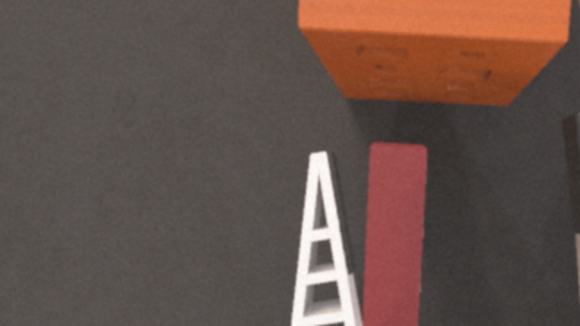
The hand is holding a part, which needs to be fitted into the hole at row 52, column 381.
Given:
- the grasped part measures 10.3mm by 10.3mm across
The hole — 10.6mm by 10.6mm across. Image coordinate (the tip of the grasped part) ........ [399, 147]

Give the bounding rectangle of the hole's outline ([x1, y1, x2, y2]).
[352, 45, 408, 59]
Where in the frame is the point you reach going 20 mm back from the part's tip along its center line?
[394, 253]
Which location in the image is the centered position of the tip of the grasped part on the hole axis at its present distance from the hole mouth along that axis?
[378, 150]
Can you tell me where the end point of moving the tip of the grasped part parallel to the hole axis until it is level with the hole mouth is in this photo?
[403, 42]
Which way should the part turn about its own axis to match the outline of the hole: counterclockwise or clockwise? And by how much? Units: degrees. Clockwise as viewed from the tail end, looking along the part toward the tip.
Clockwise, 1°
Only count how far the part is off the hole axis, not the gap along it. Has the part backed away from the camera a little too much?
No
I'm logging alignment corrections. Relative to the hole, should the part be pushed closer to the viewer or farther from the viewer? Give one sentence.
It should be pushed farther from the viewer.
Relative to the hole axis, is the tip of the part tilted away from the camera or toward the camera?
Away
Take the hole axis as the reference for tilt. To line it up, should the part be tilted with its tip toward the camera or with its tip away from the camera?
Tilt it 4° with its tip toward the camera.
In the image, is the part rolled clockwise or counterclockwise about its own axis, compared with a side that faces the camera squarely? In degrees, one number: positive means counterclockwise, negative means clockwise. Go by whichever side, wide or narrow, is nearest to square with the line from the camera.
3
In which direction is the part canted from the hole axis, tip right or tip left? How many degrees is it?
Right, 1°
